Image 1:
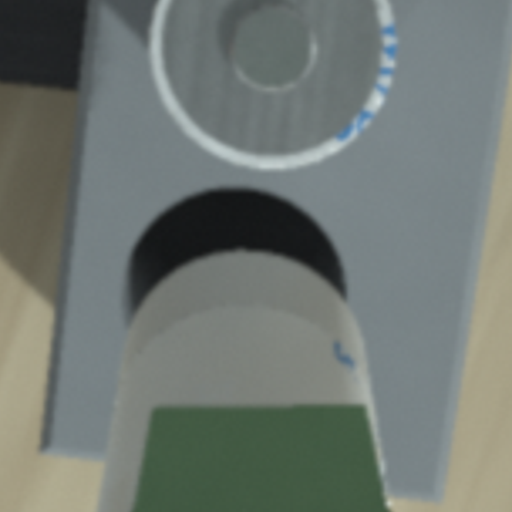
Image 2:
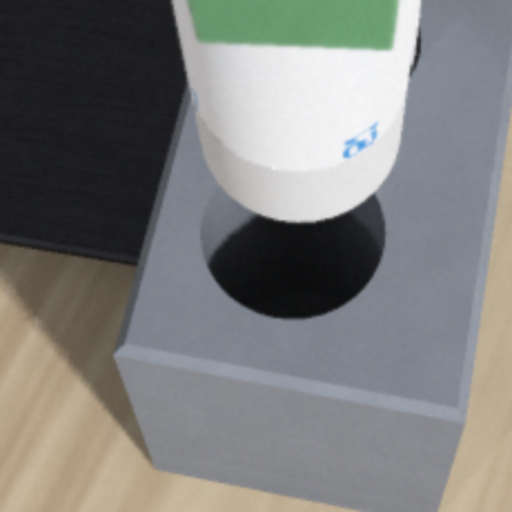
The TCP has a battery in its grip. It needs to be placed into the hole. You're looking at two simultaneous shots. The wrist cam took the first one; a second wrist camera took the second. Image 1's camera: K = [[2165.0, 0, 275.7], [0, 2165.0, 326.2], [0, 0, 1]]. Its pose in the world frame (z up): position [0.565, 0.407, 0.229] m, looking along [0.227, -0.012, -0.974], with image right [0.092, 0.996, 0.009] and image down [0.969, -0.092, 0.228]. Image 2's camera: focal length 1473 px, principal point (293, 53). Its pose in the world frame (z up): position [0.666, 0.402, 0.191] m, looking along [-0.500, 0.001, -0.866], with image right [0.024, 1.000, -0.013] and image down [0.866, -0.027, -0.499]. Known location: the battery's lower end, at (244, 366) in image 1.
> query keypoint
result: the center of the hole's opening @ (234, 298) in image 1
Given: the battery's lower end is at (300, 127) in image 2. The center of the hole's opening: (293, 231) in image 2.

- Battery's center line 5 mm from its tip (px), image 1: (244, 388)
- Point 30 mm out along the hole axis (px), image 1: (230, 386)
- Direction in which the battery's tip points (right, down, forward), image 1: [-0.01, -0.31, 0.95]
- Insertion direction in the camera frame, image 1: [-0.01, -0.23, 0.97]
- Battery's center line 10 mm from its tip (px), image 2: (298, 83)
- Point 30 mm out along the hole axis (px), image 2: (288, 96)
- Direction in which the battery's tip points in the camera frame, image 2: [0.02, 0.42, 0.91]
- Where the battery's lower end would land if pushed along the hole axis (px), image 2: (302, 231)
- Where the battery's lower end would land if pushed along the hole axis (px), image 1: (245, 298)

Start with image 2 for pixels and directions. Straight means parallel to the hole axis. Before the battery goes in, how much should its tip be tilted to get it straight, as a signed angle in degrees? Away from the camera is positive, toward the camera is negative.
-5°

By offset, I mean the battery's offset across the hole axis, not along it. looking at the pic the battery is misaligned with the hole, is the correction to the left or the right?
to the left

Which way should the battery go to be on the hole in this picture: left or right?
left

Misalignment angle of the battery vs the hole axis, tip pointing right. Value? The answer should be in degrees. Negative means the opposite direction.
0
